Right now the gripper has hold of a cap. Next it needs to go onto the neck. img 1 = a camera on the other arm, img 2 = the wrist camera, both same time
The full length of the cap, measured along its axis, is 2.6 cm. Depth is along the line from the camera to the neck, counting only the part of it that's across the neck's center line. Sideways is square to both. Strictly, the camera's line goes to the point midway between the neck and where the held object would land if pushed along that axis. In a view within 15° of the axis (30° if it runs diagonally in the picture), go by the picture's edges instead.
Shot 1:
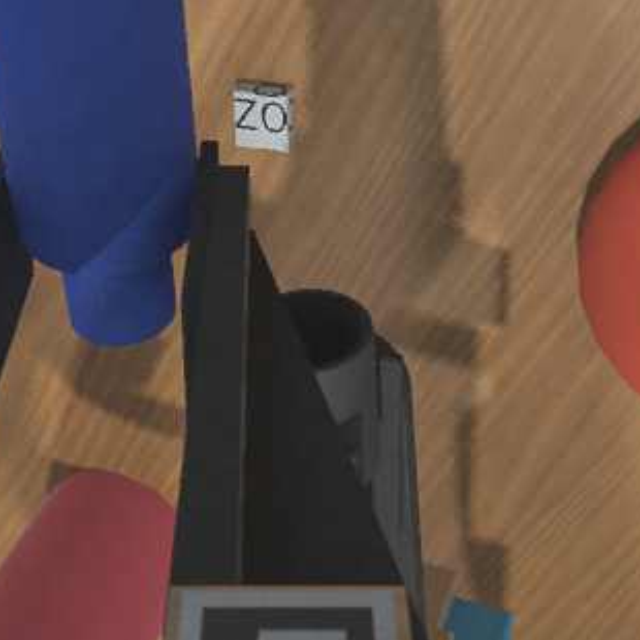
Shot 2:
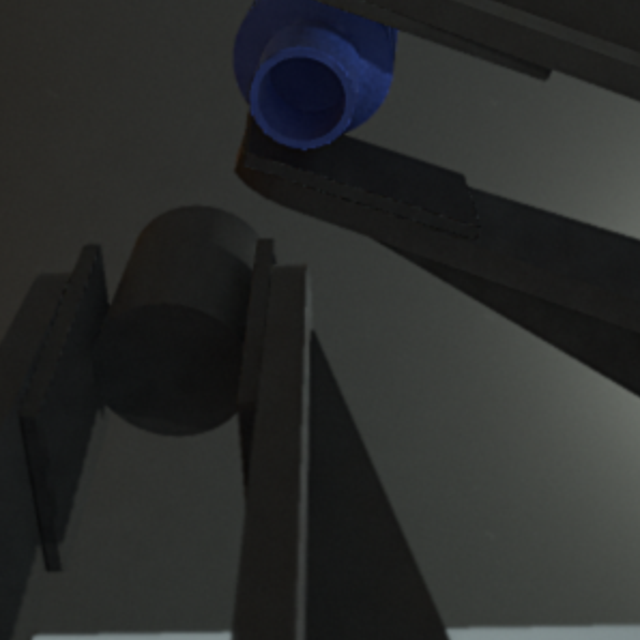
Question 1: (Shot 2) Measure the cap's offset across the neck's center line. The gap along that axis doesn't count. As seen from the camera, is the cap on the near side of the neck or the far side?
far

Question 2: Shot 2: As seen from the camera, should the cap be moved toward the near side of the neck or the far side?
near

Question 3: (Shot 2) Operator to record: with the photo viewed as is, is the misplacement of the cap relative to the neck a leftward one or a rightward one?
Leftward

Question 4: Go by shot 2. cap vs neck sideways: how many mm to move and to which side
5 mm, right

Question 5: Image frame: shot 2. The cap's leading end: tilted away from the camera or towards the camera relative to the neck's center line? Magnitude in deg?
2.6 deg towards

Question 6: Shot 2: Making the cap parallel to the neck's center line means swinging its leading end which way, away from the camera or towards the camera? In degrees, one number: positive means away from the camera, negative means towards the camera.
+2.6
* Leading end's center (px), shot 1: [306, 328]
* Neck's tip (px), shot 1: [123, 311]
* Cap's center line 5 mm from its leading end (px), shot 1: [308, 354]
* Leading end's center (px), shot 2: [202, 266]
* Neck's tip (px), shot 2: [301, 99]
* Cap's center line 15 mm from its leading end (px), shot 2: [185, 324]
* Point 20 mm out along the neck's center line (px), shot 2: [285, 151]
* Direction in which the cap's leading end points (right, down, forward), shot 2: [0.02, -0.46, 0.89]
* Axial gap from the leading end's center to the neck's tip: 9 mm
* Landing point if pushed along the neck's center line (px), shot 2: [212, 240]
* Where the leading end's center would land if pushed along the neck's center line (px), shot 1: [304, 282]

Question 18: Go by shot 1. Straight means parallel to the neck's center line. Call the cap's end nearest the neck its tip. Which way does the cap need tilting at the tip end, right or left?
Right

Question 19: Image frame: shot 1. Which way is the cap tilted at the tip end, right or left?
Left

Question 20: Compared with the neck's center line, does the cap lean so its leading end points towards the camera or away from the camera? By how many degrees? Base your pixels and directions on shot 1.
2.7 deg away

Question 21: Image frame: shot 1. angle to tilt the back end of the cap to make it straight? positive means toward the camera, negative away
-2.7°
